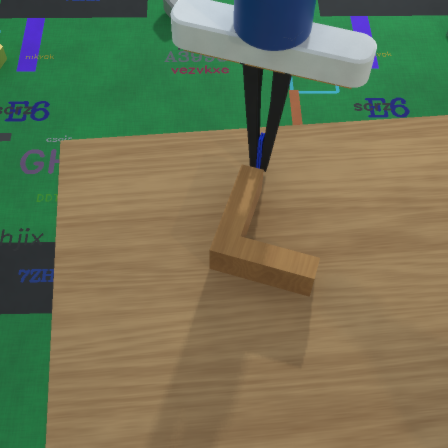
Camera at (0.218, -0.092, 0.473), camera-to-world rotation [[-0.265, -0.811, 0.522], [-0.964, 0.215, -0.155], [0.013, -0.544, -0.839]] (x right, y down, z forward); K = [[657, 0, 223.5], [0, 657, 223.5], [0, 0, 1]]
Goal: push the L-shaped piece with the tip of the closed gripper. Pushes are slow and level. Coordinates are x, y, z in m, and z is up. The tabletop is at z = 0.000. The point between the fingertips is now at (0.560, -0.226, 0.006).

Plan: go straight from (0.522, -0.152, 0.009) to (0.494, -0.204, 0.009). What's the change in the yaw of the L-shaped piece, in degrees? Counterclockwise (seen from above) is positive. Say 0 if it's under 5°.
-17
